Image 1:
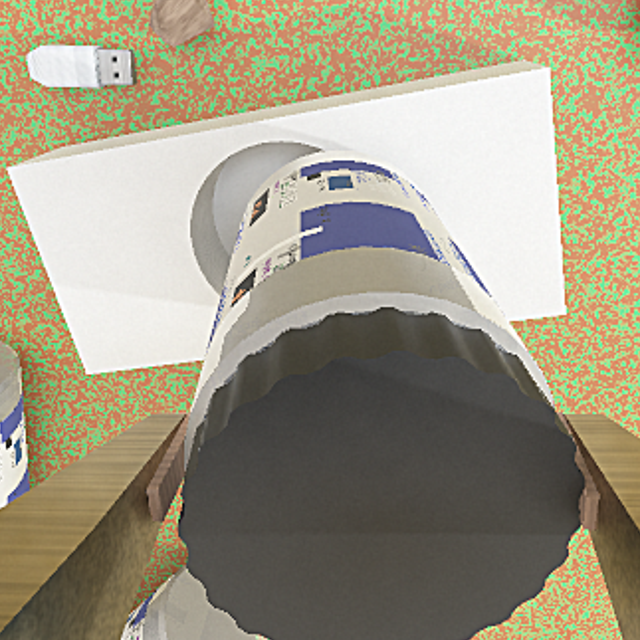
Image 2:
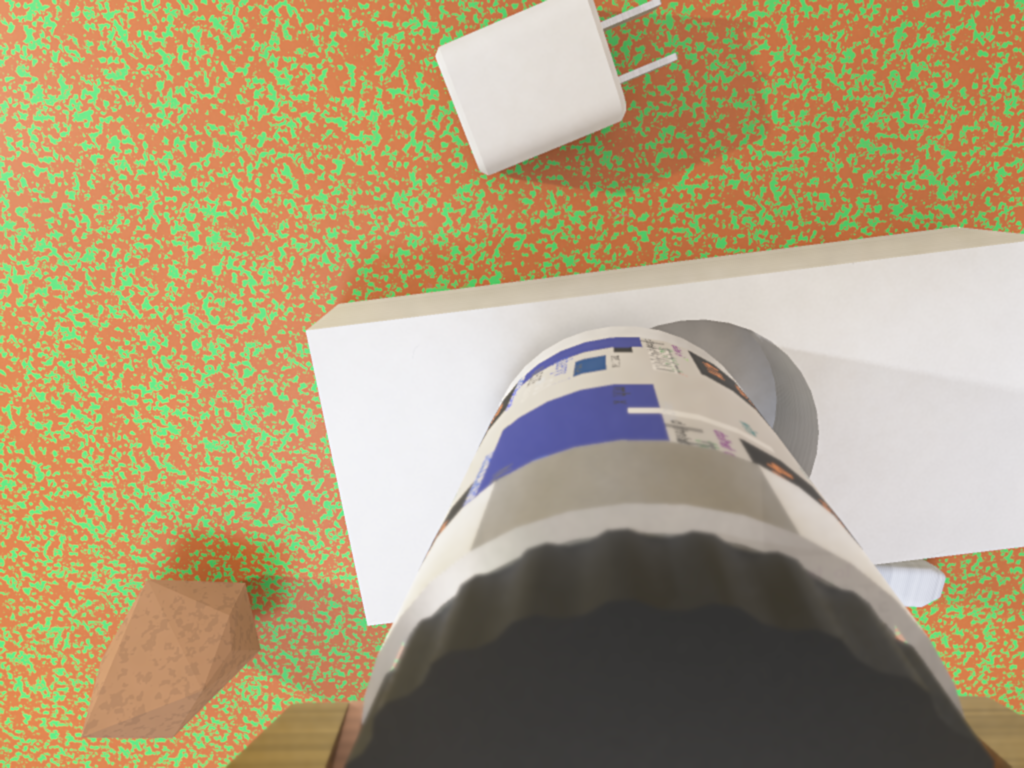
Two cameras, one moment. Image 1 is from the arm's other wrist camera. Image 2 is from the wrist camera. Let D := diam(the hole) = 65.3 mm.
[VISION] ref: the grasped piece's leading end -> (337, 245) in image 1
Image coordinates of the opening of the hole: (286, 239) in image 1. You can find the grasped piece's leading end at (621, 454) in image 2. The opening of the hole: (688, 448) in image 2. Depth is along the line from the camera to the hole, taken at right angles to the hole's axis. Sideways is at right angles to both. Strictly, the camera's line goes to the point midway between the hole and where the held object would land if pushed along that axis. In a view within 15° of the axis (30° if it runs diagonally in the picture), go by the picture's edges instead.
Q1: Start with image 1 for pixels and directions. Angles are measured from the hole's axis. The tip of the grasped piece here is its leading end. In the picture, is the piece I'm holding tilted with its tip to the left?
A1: Yes
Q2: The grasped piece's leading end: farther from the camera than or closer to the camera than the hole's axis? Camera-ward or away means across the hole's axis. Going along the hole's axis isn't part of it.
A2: Closer
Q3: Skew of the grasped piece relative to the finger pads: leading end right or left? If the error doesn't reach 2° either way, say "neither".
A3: Left
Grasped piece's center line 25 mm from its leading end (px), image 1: (343, 278)
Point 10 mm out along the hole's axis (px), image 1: (280, 249)
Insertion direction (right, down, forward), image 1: [0.09, -0.36, 0.93]
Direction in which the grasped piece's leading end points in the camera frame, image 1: [-0.06, -0.38, 0.92]
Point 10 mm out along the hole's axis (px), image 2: (699, 464)
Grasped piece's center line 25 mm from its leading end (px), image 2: (624, 496)
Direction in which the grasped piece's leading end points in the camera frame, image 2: [0.12, -0.25, 0.96]
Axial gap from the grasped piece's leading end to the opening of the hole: 6 mm
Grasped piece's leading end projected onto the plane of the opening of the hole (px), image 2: (617, 445)
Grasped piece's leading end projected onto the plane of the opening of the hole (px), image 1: (339, 239)
